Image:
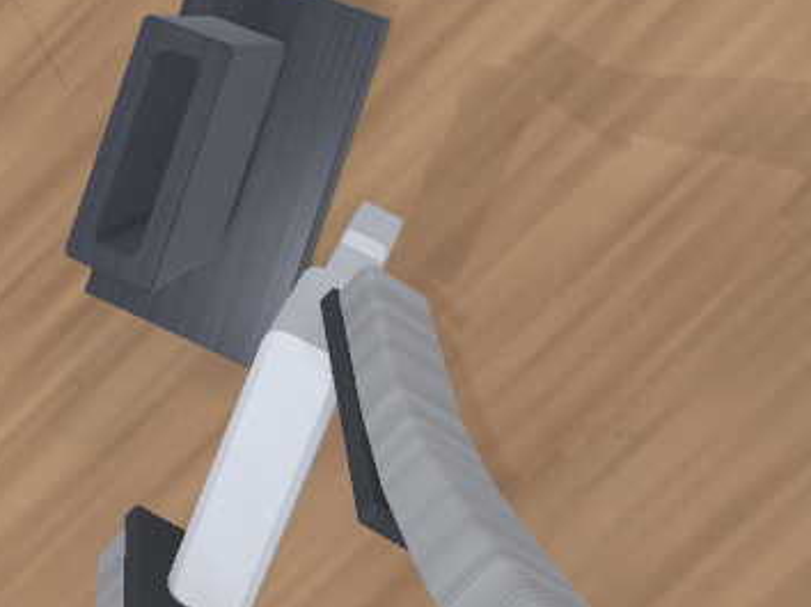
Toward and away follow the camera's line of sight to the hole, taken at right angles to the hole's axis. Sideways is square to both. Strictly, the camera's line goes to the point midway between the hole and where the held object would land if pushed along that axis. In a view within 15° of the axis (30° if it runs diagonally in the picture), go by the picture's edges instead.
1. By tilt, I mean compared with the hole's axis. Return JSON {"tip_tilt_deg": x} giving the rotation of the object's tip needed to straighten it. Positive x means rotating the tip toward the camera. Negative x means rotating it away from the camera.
{"tip_tilt_deg": -8}

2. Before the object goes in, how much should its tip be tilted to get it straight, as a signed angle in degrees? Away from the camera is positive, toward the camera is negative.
+8°

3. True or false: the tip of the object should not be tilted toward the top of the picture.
True

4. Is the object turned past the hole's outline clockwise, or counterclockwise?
clockwise

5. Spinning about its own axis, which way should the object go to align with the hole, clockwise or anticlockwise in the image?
It should go anticlockwise.

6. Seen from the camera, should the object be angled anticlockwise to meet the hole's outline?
Yes

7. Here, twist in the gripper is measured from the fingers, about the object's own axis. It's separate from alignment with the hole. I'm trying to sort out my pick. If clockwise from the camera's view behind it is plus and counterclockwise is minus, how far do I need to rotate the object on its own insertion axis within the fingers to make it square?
18°

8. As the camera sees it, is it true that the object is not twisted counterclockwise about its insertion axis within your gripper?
No

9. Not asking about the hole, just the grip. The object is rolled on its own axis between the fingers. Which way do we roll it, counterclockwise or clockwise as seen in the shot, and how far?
Clockwise, 18°

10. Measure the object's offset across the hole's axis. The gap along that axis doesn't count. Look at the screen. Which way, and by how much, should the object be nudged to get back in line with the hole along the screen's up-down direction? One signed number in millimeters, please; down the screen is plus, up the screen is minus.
-29 mm

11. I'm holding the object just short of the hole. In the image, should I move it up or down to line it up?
up

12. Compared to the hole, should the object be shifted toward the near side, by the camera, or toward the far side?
Toward the far side, 19 mm.

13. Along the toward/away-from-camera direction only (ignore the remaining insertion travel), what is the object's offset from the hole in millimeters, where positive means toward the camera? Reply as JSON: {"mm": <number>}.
{"mm": 19}
